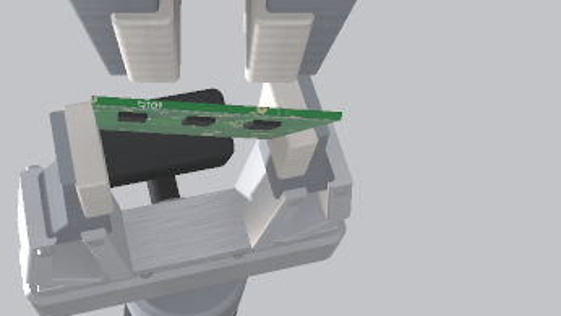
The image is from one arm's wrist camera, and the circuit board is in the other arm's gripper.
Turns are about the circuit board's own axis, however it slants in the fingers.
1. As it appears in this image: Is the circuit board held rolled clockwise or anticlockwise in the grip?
clockwise
